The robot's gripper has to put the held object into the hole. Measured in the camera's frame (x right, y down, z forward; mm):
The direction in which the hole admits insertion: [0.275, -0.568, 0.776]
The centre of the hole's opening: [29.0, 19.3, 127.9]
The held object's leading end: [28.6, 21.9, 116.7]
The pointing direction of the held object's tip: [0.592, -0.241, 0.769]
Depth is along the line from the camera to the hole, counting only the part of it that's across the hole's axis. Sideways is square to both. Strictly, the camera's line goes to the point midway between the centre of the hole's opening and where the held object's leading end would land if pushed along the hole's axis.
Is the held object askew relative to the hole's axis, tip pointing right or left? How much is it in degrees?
right, 20°

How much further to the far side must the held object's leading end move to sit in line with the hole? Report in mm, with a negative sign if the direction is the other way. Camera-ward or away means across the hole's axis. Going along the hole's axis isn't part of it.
4.4

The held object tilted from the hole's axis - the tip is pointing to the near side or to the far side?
far side

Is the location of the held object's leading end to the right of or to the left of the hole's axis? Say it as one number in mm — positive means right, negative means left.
2.7
